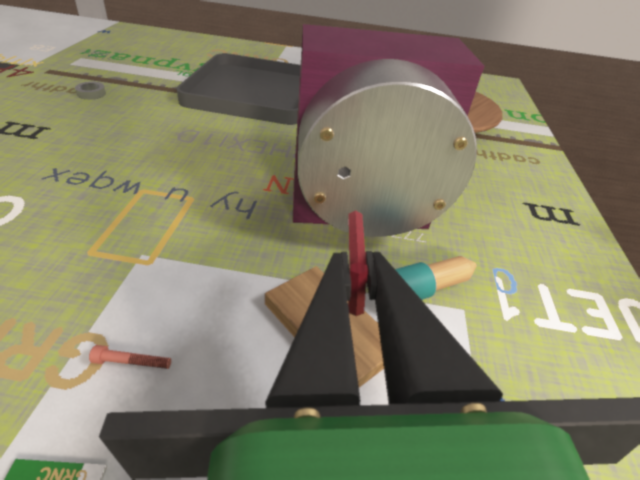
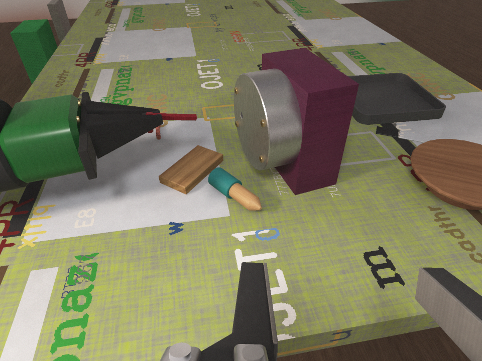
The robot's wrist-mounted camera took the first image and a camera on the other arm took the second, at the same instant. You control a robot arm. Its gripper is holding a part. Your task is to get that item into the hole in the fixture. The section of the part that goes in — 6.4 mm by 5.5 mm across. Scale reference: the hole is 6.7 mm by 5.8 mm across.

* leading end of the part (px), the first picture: (355, 216)
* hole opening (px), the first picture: (344, 172)
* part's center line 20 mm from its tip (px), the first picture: (356, 242)
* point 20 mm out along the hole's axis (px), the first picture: (347, 196)
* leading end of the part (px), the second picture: (196, 117)
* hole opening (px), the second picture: (241, 115)
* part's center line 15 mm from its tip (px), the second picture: (179, 117)
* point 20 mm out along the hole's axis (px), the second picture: (221, 119)
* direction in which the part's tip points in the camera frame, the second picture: [0.95, -0.03, 0.30]
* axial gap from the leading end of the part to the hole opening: 44 mm
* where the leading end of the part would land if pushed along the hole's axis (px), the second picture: (241, 109)
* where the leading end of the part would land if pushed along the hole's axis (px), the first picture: (346, 160)

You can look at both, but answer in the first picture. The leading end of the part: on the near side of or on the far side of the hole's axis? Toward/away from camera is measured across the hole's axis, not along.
near side

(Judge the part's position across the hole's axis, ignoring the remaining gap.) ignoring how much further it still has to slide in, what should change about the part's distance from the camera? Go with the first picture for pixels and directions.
make it farther

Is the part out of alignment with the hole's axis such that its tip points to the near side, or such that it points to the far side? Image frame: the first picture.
far side

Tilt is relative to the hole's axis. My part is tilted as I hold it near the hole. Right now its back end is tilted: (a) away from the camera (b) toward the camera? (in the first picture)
b

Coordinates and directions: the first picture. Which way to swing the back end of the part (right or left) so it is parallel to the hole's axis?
right

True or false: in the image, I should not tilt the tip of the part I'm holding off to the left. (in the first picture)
False

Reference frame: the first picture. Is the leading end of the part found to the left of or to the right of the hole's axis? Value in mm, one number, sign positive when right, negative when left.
2

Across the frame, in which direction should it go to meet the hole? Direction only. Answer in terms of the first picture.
left

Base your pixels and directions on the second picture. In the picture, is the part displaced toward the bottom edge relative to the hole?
No

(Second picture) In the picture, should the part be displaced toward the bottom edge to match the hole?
Yes

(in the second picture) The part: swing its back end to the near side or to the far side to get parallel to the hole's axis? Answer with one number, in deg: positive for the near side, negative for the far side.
0
